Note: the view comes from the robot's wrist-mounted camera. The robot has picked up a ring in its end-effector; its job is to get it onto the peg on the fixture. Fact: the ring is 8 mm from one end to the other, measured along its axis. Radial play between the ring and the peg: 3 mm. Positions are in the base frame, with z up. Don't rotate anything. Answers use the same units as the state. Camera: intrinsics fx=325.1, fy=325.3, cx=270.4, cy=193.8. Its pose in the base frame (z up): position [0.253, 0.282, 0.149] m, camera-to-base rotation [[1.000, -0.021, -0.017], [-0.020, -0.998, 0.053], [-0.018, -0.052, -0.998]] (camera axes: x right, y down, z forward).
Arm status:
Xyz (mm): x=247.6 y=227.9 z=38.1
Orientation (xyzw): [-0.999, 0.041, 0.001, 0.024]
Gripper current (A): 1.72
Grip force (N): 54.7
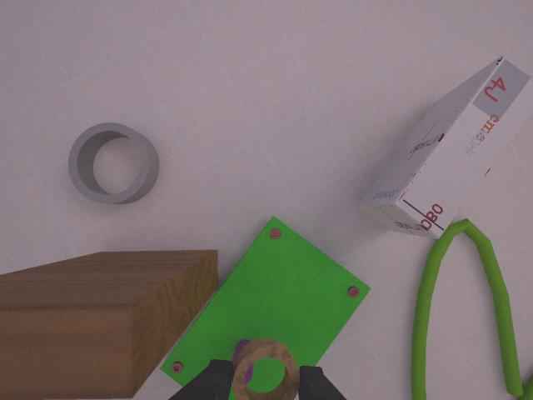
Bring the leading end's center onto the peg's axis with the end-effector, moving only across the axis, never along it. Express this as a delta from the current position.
x=-8.9 y=-4.2 z=0.0

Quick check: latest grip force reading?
54.7 N

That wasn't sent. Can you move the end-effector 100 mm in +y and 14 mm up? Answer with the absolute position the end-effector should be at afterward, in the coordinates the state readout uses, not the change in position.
x=247.6 y=327.9 z=52.1
